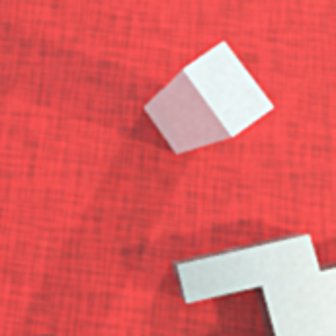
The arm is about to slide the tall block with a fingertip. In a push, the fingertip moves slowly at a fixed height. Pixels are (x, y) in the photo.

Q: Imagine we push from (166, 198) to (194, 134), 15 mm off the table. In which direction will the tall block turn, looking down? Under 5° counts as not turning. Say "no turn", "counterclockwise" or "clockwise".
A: counterclockwise
